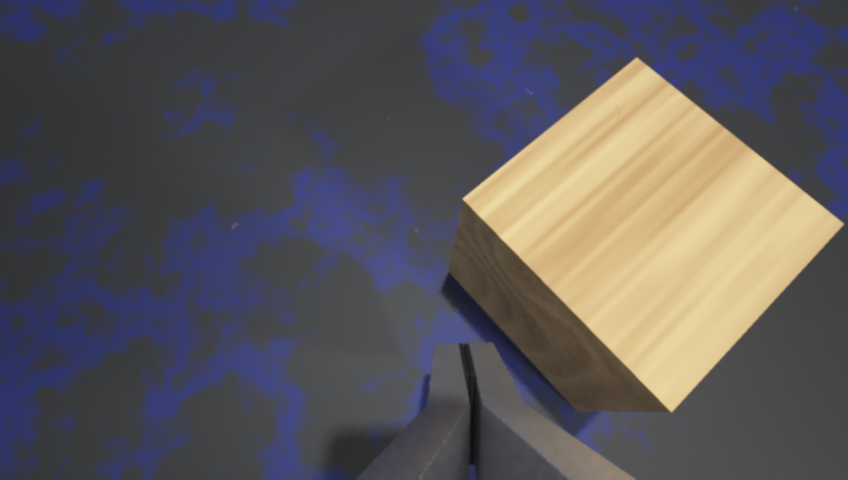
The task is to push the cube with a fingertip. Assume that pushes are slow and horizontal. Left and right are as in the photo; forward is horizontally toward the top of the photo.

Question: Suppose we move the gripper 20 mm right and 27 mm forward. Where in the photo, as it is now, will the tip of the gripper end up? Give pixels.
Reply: [536, 275]

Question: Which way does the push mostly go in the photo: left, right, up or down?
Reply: up

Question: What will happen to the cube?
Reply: It slides, and turns clockwise by about 15° (seen from above).

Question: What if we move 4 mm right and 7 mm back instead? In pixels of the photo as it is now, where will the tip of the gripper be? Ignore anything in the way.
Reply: [480, 414]
